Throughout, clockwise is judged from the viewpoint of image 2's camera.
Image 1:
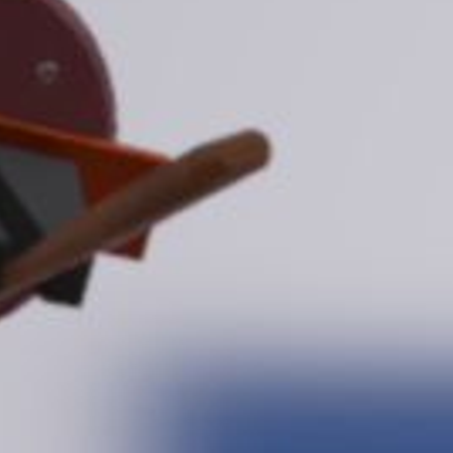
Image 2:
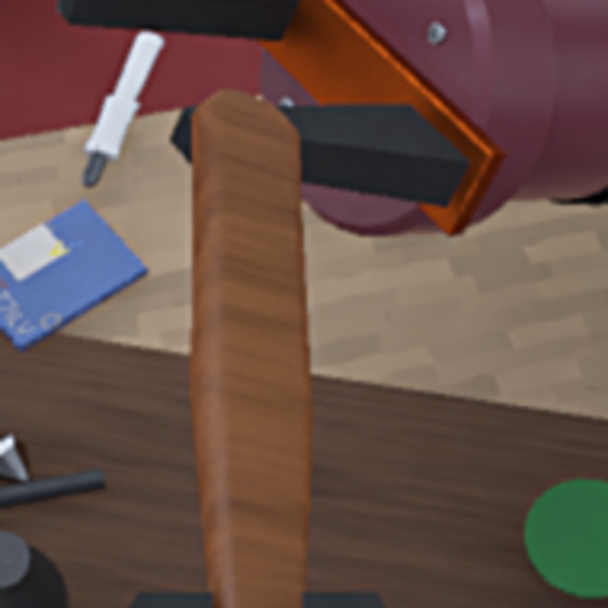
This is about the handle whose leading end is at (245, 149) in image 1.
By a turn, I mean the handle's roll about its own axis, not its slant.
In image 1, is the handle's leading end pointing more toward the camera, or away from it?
Toward
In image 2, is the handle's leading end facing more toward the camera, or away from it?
Away
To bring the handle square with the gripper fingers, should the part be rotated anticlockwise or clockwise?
Anticlockwise
